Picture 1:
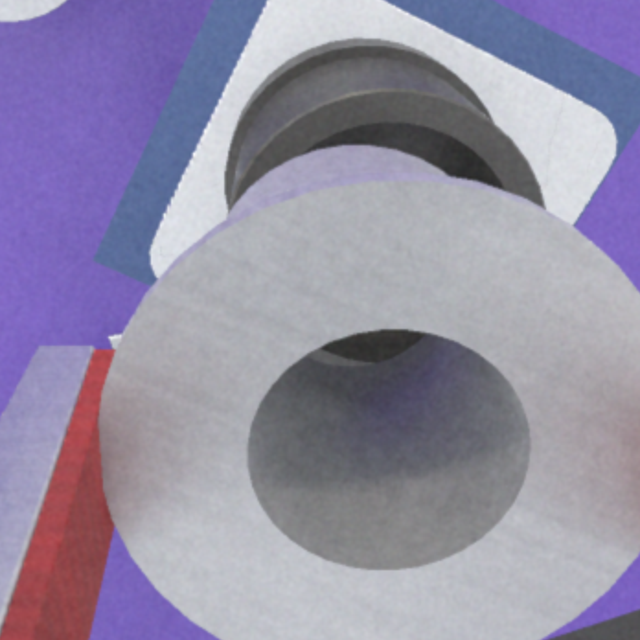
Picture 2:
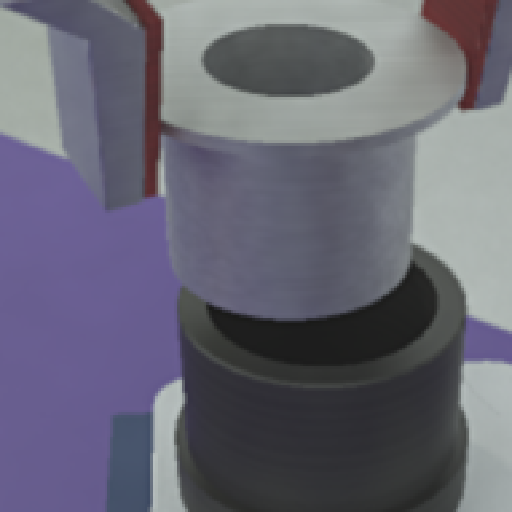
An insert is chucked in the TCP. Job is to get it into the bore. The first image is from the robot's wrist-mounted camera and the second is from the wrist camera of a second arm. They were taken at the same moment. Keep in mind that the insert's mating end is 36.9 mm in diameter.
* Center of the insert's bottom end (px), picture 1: (353, 283)
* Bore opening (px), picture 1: (386, 248)
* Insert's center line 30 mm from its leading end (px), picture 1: (386, 445)
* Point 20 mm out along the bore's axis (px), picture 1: (410, 320)
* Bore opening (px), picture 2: (322, 297)
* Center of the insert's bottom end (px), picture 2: (291, 250)
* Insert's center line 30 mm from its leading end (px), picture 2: (288, 67)
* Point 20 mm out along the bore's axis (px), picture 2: (322, 187)
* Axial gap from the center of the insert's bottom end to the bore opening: 10.6 mm
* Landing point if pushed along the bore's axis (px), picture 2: (291, 308)
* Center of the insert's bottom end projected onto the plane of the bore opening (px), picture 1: (346, 248)
